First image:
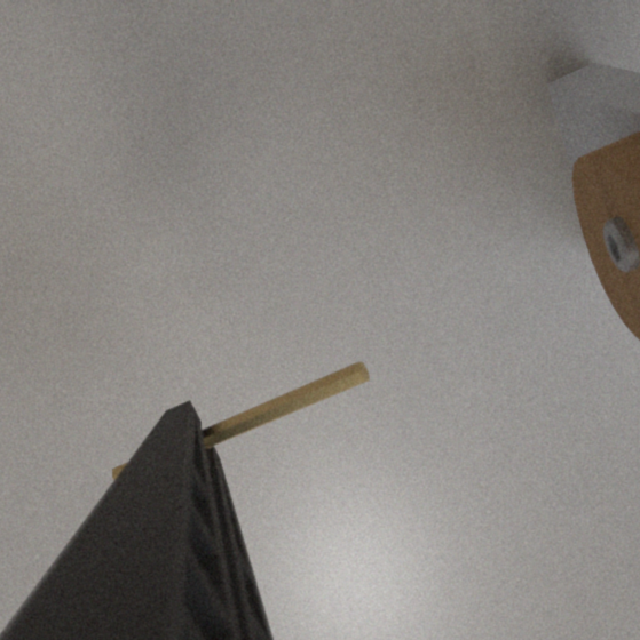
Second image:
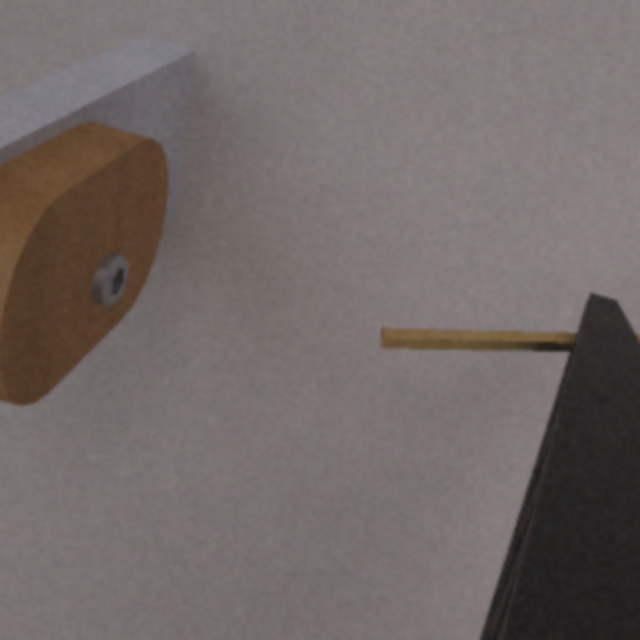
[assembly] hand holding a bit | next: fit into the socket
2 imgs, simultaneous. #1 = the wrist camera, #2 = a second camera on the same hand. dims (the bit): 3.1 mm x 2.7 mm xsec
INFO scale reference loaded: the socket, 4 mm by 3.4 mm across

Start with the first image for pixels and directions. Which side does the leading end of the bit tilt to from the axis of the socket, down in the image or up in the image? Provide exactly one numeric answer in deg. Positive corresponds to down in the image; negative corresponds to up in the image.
-1.5

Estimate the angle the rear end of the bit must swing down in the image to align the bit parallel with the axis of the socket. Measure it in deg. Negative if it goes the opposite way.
-1.5

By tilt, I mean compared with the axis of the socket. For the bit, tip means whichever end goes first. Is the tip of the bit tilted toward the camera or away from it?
toward
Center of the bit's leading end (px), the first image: [364, 370]
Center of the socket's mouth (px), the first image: [613, 247]
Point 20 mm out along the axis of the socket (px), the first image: [455, 312]
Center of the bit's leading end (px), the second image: [381, 338]
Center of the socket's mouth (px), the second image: [117, 281]
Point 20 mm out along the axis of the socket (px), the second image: [277, 323]
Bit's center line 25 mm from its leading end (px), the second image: [566, 342]
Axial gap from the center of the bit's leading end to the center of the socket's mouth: 33 mm
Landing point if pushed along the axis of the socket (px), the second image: [115, 267]
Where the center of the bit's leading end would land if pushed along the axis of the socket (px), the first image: [621, 268]

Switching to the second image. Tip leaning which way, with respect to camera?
Toward the camera.

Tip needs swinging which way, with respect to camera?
Away from the camera.

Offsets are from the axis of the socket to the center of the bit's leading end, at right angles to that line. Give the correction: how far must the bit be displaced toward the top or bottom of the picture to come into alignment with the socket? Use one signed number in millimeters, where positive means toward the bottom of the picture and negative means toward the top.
+2 mm
